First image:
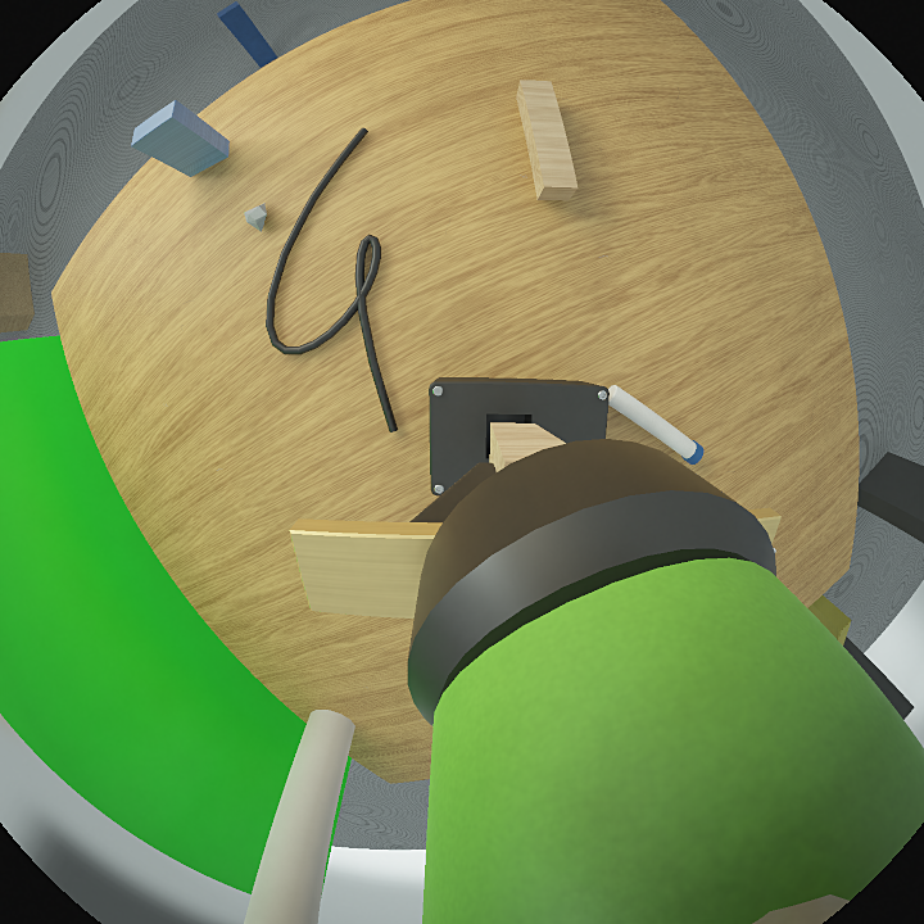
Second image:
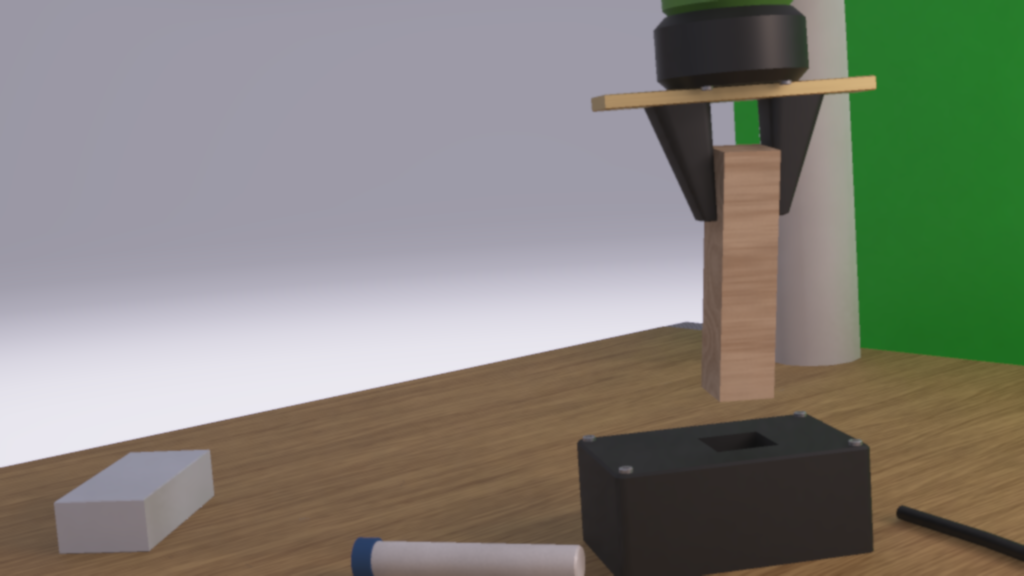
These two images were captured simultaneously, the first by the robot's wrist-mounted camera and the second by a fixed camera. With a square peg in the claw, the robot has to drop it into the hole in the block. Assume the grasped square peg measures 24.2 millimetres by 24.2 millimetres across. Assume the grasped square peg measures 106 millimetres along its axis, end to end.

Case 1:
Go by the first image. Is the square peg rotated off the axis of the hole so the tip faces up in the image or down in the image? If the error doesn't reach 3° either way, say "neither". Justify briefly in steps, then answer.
Tip at (512, 445)
30 mm back along its center line: (518, 455)
If it were straight, that would be at (520, 460)
The difference has a component of 5.4 px up in the image
At about 2.06 px/mm, that's 5.4 / 2.06 = 2.6 mm
Its back end leans asin(2.6 / 30) = 5° that way, so its tip points down in the image
Answer: down

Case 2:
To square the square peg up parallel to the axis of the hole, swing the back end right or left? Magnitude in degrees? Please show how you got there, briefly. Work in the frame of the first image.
Tip at (512, 445)
30 mm back along its center line: (518, 455)
If it were straight, that would be at (520, 460)
The difference has a component of 2.7 px left
At about 2.11 px/mm, that's 2.7 / 2.11 = 1.3 mm
Its back end leans asin(1.3 / 30) = 2° that way, so its tip points right
Answer: right, 2°

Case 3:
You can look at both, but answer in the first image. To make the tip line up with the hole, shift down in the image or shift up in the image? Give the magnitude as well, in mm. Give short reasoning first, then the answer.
Tip at (512, 445), hole at (508, 436)
Gap along the axis ≈ 21.7 mm
Pushed straight in, it lands at (507, 436)
Its miss has a component of 0.3 px up in the image
Scale that way ≈ 1.62 px/mm
Offset = 0.3 / 1.62 = 0.2 mm
Answer: down, 0.2 mm
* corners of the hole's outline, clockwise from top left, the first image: (486, 414), (532, 414), (529, 458), (485, 458)
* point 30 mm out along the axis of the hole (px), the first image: (515, 449)
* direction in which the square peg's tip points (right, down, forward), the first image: [0.04, -0.20, 0.98]
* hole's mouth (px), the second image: (737, 441)
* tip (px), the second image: (737, 392)
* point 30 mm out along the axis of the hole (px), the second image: (734, 373)
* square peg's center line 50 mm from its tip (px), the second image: (739, 279)
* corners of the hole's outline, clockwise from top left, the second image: (697, 438), (756, 431), (779, 444), (717, 452)
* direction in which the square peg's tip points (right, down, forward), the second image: [0.01, 0.98, 0.20]
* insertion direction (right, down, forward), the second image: [0.07, 0.99, 0.13]
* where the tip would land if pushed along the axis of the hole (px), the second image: (739, 441)
